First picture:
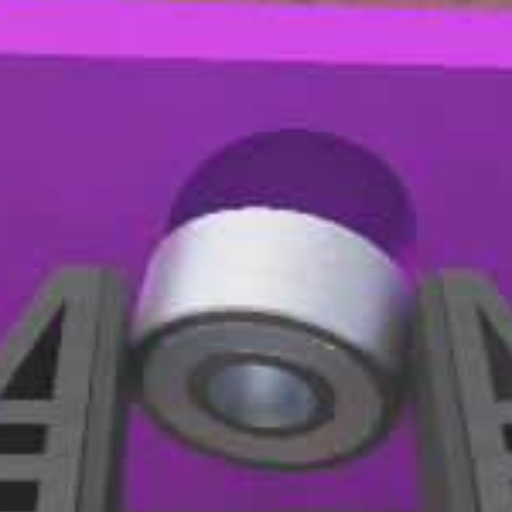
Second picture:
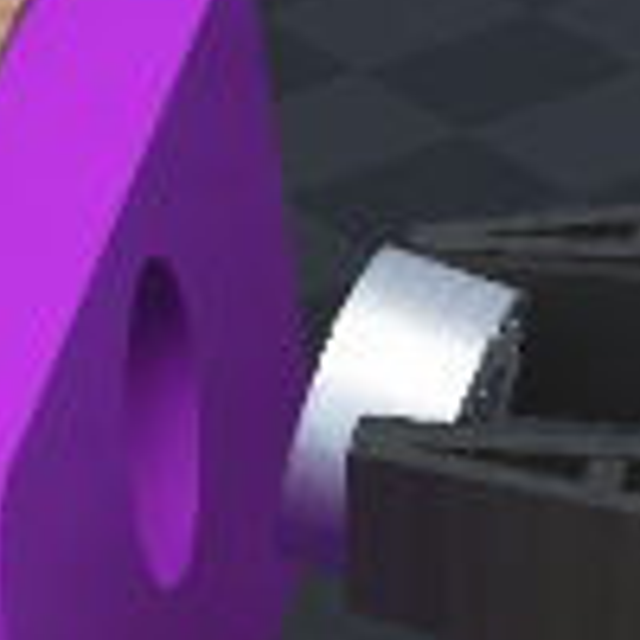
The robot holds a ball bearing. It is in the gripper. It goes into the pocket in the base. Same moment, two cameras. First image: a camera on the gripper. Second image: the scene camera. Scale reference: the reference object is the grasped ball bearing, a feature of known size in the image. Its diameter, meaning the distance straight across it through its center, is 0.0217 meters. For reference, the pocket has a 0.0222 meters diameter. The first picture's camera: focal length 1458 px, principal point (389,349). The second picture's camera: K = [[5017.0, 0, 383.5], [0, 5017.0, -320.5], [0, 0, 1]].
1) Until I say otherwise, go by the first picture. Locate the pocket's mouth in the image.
(293,243)

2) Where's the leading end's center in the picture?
(280,300)

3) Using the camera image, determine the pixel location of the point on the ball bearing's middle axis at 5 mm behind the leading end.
(271,349)

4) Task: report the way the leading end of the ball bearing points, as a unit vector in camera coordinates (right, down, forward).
[0.11, -0.79, 0.60]

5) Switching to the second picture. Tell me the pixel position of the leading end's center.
(336,401)

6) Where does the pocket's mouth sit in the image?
(163,420)

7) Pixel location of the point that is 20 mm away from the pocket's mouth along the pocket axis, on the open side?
(457,407)

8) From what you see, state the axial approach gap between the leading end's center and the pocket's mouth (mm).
12.2

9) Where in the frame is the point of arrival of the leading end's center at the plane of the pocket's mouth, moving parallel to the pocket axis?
(156,410)

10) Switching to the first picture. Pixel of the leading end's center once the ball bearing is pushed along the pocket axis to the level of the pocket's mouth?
(277,227)

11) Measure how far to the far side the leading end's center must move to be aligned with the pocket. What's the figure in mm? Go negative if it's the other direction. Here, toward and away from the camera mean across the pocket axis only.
1.7

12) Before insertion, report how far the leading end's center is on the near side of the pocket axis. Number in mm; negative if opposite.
1.7

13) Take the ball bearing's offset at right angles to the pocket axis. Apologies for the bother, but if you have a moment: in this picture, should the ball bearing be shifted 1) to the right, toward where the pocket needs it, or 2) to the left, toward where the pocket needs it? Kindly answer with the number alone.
1

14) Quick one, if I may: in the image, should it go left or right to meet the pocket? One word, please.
right

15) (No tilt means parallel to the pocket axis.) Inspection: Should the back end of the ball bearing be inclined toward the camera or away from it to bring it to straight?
The back end should be inclined 19° toward the camera.

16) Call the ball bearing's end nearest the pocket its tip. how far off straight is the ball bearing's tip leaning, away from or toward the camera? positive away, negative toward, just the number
-19°

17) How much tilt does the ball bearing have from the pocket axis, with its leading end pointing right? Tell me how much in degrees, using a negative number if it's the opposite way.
11

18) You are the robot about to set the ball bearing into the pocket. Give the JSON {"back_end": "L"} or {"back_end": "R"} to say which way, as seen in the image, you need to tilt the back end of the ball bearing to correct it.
{"back_end": "R"}
